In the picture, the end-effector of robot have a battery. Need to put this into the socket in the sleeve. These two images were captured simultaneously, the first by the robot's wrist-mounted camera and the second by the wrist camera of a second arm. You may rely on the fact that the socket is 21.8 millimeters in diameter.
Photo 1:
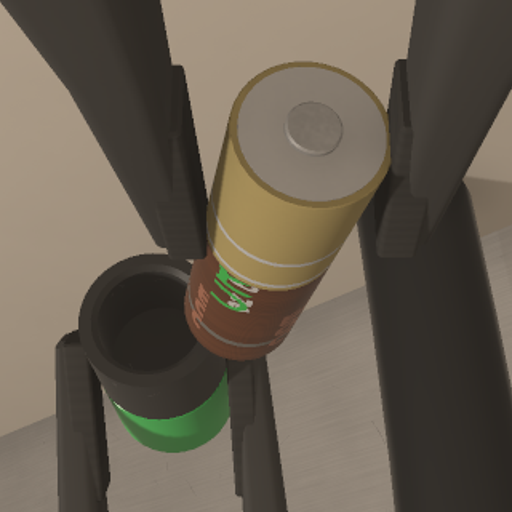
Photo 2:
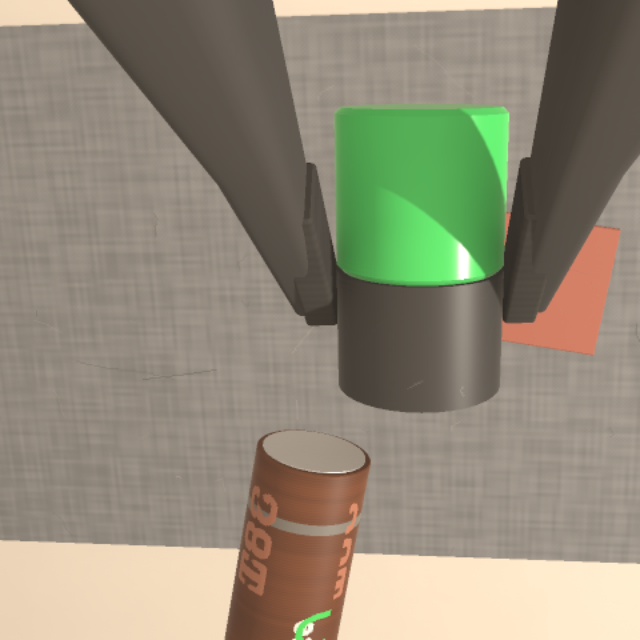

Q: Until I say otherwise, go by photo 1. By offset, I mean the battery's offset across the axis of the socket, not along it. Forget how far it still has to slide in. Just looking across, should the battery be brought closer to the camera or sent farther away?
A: farther away

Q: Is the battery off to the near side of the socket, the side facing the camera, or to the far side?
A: near

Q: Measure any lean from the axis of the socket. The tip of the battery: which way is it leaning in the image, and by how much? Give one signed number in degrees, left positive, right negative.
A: 9°

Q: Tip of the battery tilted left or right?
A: Left

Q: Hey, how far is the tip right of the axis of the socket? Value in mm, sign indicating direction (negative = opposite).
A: 17.6

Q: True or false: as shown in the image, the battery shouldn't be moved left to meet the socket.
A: False

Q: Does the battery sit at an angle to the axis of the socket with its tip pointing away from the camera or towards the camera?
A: Away

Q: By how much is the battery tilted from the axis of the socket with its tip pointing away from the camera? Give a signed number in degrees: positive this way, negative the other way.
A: 8
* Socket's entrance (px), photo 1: (149, 317)
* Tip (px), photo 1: (239, 306)
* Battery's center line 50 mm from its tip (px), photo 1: (284, 197)
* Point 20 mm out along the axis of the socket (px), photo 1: (135, 275)
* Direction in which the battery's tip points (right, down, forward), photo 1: [-0.12, 0.42, 0.90]
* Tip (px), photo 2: (314, 450)
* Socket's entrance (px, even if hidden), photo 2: (418, 380)
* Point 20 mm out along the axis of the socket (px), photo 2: (417, 481)
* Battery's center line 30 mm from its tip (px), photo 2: (287, 600)
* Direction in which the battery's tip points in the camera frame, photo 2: [0.18, -0.97, -0.15]
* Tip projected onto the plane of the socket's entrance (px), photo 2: (313, 386)
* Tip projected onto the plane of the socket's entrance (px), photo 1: (242, 331)
